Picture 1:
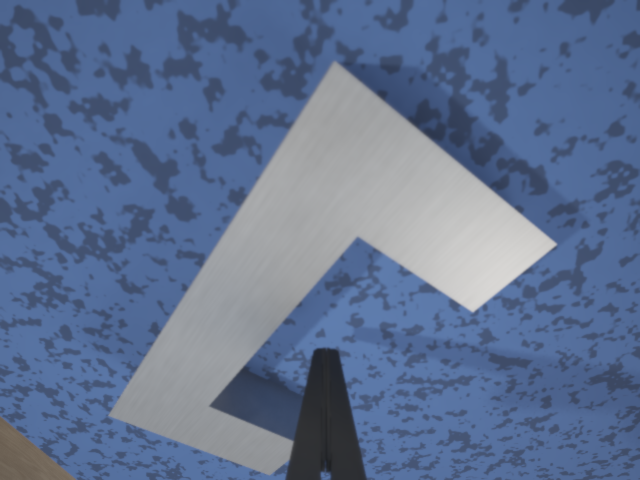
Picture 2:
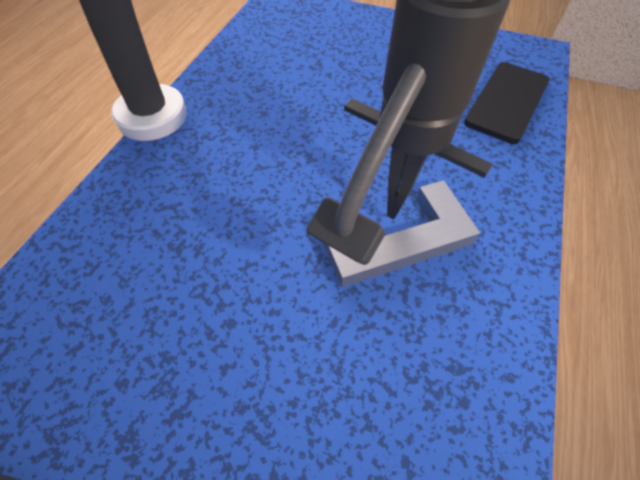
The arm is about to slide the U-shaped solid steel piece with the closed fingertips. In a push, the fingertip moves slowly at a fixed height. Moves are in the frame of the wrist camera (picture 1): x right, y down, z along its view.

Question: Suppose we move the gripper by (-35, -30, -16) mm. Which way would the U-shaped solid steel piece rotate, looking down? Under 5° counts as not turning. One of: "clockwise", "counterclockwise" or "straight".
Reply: straight

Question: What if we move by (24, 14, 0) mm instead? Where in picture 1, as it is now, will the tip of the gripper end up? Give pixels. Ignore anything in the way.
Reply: (391, 391)

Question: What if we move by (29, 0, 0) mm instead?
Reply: (404, 353)

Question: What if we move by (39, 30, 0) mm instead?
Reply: (431, 433)

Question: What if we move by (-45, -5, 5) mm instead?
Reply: (207, 335)

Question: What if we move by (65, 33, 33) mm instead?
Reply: (462, 398)
